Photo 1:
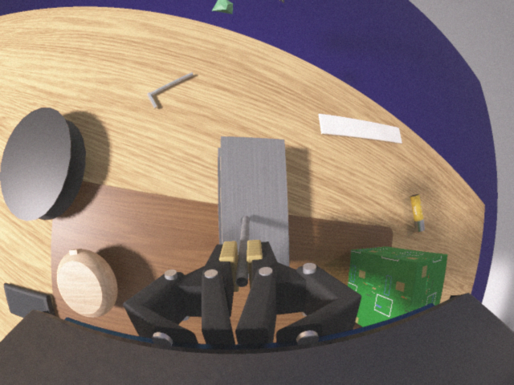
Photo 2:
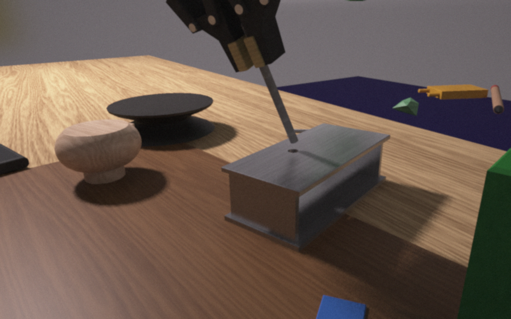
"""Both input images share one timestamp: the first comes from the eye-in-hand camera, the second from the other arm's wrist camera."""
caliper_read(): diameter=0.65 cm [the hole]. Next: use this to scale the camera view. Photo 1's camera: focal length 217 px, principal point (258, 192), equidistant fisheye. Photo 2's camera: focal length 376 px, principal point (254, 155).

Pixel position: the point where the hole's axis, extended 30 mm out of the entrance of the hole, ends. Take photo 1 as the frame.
(254, 222)

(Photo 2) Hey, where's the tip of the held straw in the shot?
(294, 141)

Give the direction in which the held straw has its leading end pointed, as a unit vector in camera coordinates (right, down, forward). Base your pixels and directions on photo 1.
[-0.03, -0.22, 0.97]

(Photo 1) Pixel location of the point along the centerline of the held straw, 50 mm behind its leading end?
(243, 254)

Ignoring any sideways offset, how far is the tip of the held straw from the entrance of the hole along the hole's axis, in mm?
5.5 mm

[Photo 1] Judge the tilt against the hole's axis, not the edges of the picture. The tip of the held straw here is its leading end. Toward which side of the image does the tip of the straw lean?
Right

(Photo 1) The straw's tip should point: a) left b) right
a

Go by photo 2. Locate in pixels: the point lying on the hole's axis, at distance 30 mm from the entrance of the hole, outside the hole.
(293, 100)

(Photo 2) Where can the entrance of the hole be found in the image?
(293, 150)

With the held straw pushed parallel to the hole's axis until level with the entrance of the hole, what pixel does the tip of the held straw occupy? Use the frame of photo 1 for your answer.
(244, 218)

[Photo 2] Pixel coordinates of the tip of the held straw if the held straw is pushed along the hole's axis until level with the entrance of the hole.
(294, 150)

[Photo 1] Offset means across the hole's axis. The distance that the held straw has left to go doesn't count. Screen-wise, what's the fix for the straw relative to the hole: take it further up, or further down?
Take it further down on the screen.

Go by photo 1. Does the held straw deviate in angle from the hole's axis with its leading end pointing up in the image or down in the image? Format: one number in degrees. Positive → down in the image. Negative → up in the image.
-18.2

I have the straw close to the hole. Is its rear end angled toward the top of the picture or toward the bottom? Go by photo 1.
Bottom

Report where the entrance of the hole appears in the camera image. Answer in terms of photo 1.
(245, 220)

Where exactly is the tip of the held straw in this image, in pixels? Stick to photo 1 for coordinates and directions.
(246, 219)

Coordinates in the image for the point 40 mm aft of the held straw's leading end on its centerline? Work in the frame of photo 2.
(268, 79)
